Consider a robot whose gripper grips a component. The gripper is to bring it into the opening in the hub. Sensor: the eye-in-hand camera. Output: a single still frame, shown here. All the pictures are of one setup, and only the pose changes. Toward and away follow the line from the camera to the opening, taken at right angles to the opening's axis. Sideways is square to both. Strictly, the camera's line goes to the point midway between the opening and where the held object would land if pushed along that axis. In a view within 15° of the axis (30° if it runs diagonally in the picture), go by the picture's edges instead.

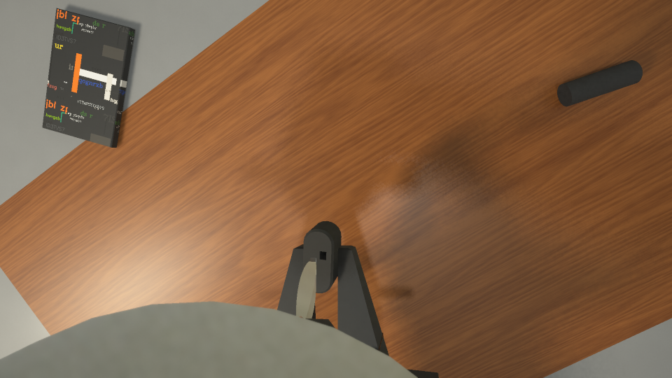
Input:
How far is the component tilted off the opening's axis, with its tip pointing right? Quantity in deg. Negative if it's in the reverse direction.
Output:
-13

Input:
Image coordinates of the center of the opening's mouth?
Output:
[323, 255]

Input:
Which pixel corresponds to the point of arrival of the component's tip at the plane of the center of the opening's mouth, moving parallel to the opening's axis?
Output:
[320, 252]

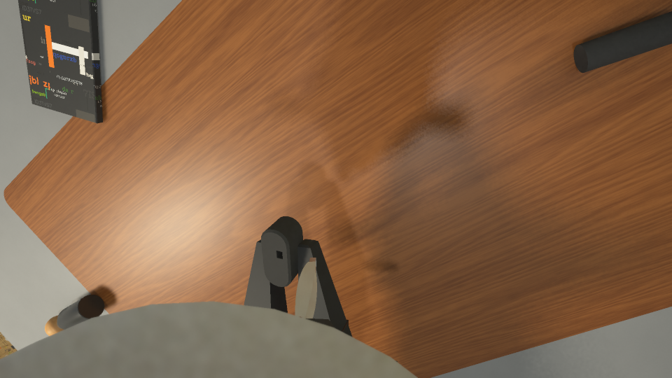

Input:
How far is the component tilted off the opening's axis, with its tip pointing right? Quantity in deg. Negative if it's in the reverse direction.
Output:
-11

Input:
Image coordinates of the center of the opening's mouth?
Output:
[279, 254]

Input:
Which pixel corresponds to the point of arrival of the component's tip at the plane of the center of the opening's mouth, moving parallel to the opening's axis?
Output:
[315, 258]

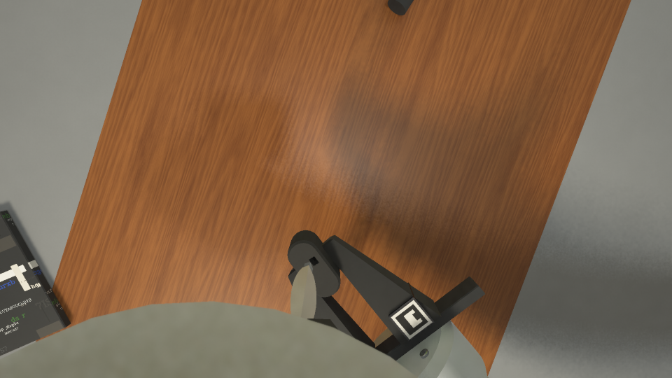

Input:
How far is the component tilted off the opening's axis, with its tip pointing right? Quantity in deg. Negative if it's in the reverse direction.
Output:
0

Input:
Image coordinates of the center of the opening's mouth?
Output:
[314, 261]

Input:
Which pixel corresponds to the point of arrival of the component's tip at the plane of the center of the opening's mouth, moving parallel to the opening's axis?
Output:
[310, 256]

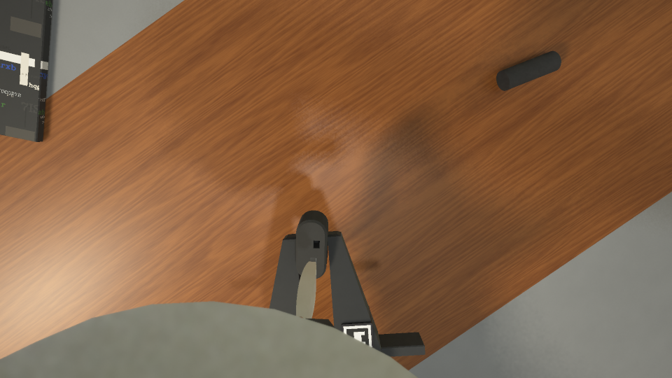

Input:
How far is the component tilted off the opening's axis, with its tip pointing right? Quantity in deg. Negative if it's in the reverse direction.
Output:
0

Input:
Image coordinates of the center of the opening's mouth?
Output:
[316, 244]

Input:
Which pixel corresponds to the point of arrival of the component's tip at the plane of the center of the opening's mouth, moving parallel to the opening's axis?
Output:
[316, 244]

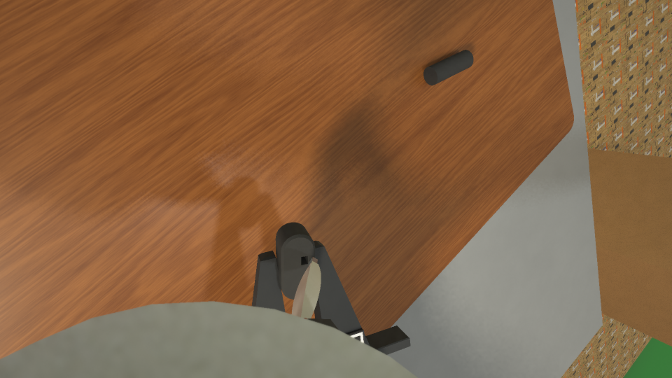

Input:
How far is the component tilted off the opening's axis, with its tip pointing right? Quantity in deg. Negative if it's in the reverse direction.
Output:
18

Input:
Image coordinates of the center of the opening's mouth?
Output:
[304, 260]

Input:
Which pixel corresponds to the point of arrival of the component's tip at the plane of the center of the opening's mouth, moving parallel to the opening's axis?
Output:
[312, 259]

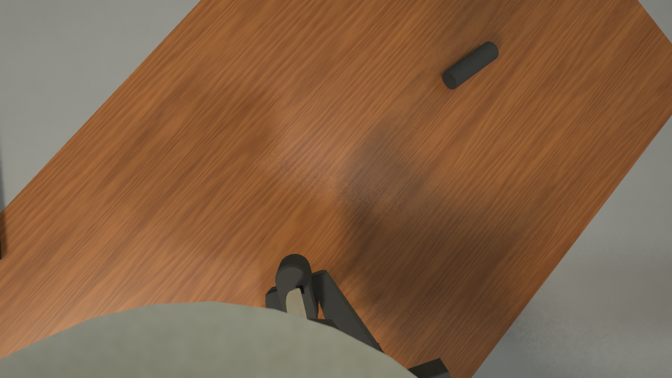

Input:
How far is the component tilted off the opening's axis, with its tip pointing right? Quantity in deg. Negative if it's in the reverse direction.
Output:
-3

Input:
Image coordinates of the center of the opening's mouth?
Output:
[300, 290]

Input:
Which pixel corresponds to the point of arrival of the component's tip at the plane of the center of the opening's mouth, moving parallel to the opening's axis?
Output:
[297, 290]

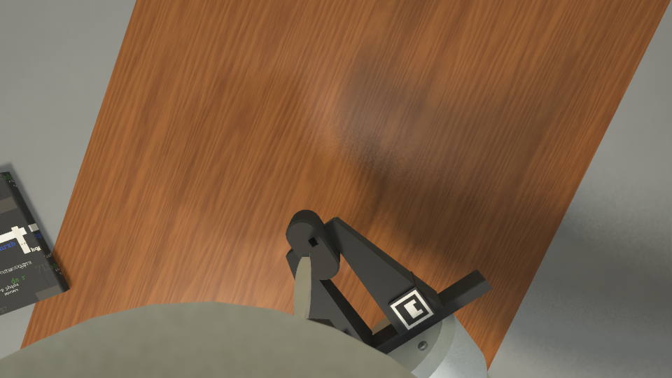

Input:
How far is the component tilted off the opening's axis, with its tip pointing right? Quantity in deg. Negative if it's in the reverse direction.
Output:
-4

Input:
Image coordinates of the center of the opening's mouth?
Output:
[313, 242]

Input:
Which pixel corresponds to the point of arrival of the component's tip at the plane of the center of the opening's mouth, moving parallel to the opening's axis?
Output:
[308, 250]

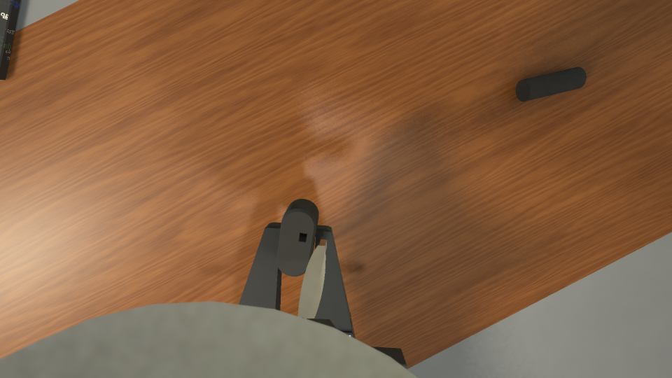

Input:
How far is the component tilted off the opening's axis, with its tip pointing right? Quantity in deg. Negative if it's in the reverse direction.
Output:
3

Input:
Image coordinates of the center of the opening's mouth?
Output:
[302, 237]

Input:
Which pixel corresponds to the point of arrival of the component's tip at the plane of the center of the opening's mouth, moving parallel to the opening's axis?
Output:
[324, 242]
